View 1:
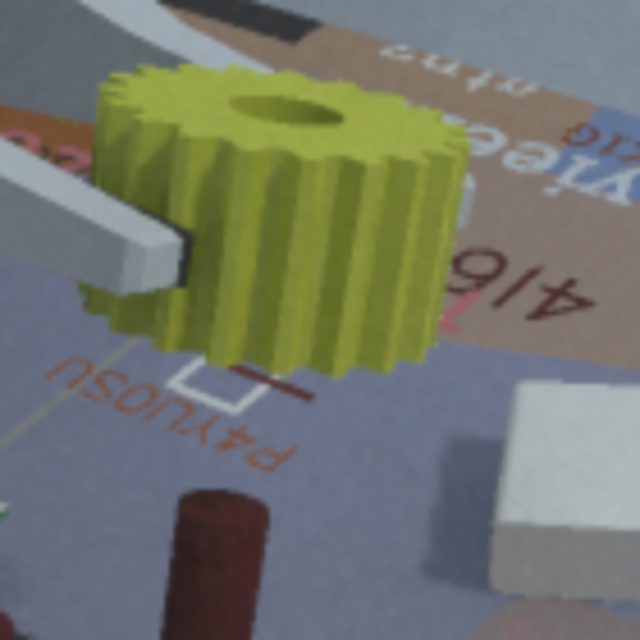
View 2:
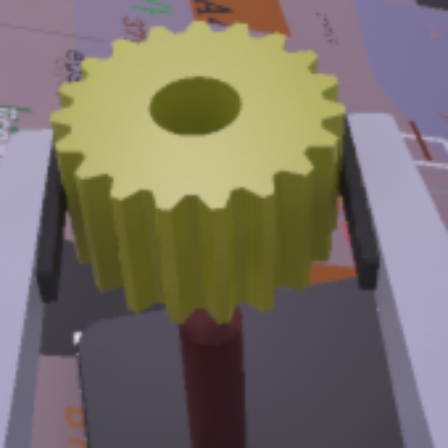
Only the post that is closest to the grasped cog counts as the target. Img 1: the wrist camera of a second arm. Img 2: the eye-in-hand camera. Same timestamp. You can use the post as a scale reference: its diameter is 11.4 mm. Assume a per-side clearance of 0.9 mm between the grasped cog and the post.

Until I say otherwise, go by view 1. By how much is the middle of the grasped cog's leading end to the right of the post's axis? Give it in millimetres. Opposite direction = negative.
+1
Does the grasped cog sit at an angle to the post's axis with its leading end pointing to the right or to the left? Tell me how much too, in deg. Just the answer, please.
0°
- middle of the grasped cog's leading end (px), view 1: (257, 314)
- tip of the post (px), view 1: (224, 507)
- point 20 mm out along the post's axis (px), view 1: (246, 349)
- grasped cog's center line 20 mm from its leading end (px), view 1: (281, 143)
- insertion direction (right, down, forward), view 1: [-0.14, 0.88, 0.46]
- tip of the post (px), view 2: (210, 319)
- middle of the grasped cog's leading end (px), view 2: (203, 219)
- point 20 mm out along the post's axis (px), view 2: (204, 242)
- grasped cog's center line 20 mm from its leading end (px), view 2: (196, 124)
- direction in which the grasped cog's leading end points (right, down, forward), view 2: [0.10, 0.73, 0.68]
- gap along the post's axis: 25 mm
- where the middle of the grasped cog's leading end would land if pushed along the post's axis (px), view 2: (209, 315)
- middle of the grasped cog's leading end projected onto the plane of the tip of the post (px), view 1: (229, 509)
